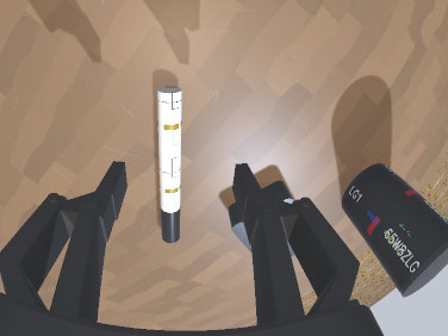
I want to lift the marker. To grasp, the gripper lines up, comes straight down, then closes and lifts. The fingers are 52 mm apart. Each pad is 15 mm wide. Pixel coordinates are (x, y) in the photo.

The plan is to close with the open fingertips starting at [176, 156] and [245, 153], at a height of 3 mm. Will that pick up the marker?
No.
